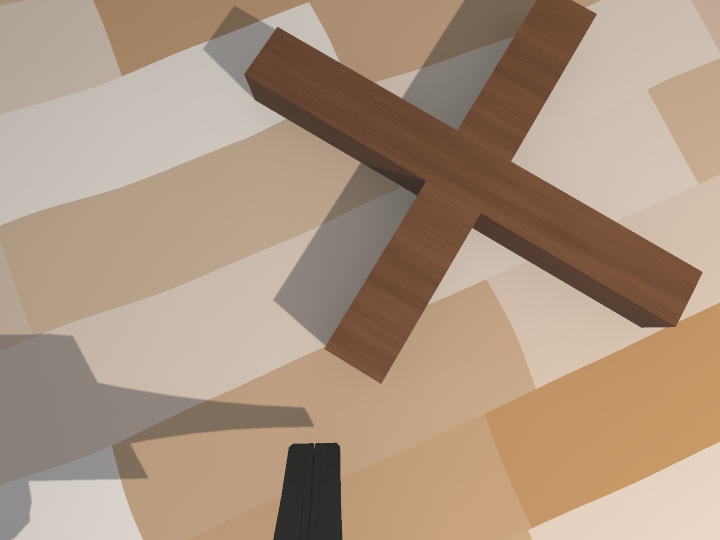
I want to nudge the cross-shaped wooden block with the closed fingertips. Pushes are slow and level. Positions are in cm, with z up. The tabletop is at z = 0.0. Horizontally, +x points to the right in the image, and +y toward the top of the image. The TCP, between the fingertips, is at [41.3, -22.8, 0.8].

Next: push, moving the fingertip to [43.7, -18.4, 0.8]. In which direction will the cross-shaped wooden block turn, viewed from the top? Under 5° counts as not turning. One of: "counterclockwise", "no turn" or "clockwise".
no turn

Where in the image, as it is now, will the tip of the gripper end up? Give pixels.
[398, 289]

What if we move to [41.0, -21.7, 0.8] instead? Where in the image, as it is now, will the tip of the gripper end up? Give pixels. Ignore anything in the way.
[303, 407]

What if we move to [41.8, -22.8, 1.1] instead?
[332, 449]
